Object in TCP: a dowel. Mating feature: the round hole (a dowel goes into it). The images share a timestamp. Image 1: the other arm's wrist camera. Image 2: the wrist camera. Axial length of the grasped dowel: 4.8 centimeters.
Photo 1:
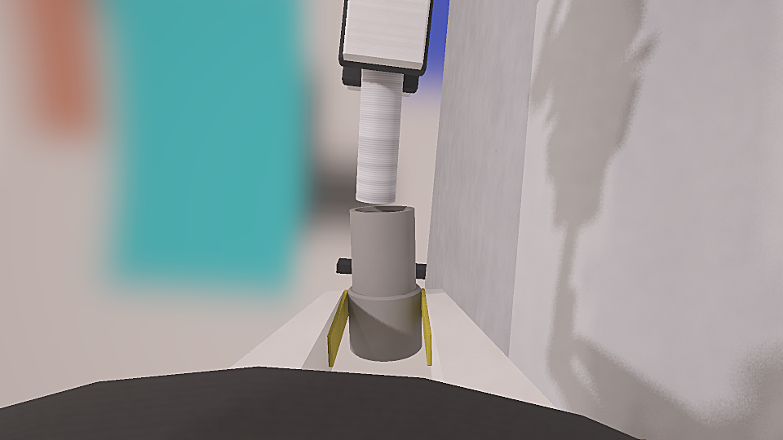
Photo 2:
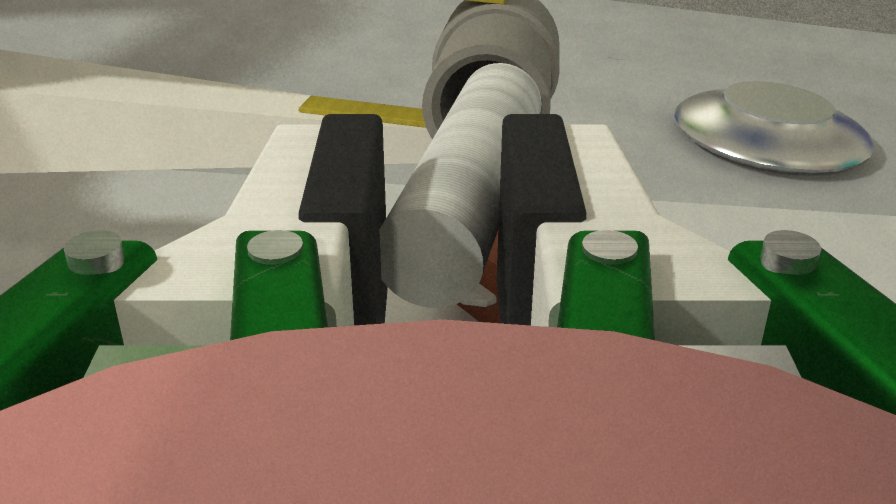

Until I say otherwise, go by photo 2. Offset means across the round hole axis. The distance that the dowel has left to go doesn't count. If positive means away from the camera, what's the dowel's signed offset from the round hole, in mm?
-2.3 mm
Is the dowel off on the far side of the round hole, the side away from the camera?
No
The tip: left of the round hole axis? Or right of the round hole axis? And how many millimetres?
2.1 mm right
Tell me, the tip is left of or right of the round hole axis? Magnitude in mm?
2.1 mm right
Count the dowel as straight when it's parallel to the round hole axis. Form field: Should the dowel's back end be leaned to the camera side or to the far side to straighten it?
The back end should be leaned 6° to the camera side.
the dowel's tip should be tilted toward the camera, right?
no
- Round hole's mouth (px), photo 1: (382, 209)
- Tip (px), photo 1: (375, 199)
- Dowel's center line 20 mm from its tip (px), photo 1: (379, 133)
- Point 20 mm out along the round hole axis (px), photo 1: (380, 141)
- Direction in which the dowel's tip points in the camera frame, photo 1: [-0.06, 0.97, 0.24]
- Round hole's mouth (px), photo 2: (485, 108)
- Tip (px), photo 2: (501, 102)
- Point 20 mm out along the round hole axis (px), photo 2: (475, 150)
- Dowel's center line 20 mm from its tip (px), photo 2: (476, 154)
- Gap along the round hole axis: 2.7 mm
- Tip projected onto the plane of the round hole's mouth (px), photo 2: (502, 97)
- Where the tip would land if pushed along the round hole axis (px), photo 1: (375, 208)
